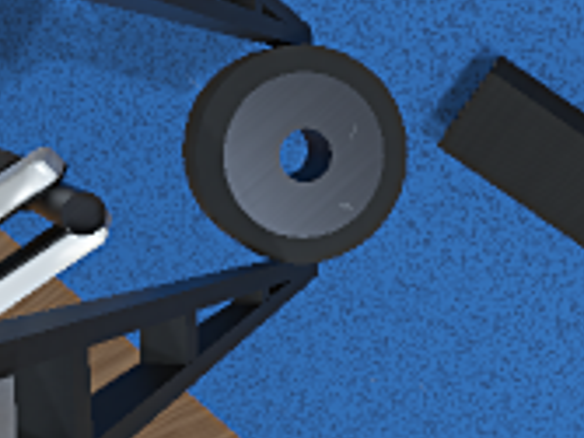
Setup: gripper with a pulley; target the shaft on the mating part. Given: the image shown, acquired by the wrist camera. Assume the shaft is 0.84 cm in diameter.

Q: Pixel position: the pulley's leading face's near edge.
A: [185, 121]
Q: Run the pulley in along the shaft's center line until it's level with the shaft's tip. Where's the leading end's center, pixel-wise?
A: [273, 148]
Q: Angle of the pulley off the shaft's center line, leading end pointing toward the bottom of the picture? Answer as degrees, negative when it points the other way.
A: -3
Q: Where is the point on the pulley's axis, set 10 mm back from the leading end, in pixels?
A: [296, 153]
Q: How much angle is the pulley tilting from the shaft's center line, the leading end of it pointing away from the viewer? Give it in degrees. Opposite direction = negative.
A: 10
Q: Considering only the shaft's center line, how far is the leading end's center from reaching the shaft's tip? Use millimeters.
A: 5 mm
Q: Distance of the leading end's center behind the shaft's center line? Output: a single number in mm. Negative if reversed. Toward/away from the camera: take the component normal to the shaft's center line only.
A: 34
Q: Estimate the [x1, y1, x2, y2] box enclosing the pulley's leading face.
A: [181, 47, 378, 249]
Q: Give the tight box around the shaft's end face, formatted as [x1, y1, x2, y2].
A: [61, 191, 106, 236]
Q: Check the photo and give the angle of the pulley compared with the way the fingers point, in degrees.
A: 37
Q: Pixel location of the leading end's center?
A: [283, 149]
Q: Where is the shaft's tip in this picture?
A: [84, 214]
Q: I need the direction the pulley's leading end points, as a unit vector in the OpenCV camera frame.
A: [-0.33, -0.11, 0.94]
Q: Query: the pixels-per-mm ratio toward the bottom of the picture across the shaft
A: 5.4
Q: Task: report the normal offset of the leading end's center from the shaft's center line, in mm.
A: 40
